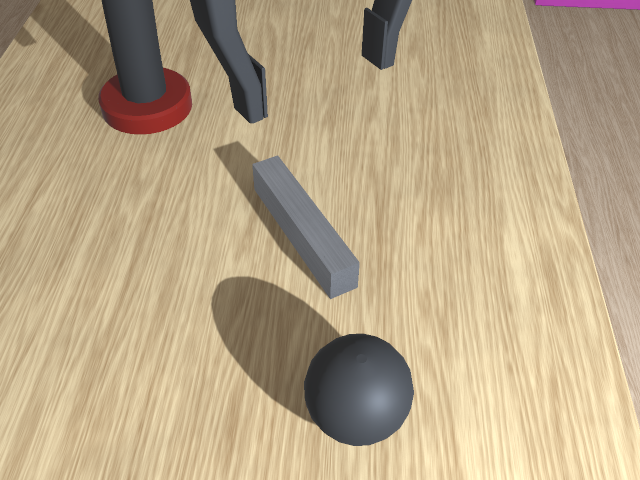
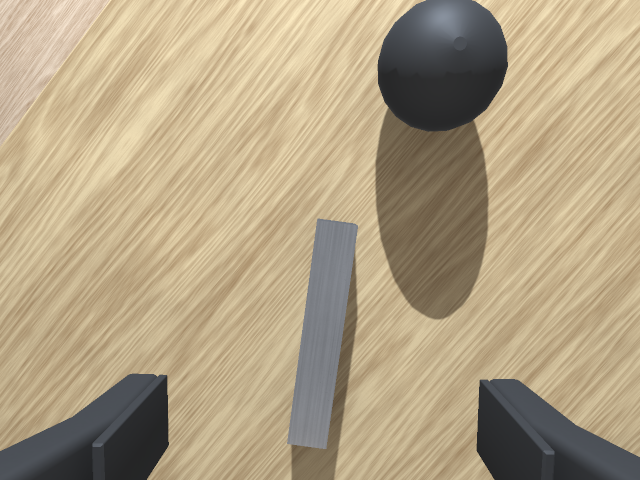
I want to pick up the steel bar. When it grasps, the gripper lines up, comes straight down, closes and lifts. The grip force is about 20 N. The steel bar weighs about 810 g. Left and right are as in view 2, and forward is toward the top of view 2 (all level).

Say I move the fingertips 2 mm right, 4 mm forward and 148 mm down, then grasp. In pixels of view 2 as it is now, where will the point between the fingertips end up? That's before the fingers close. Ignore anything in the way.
(326, 292)

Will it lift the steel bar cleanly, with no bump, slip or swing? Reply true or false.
true

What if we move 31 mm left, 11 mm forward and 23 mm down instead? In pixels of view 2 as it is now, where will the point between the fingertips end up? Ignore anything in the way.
(233, 348)
